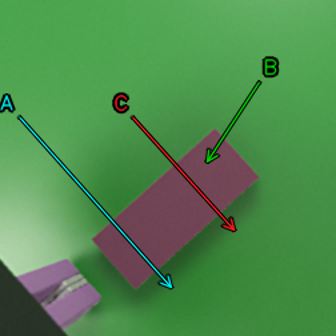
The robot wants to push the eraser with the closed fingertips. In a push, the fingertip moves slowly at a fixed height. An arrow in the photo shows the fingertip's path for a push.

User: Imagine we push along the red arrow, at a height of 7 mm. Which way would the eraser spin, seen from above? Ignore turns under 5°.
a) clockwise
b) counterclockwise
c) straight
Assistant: a
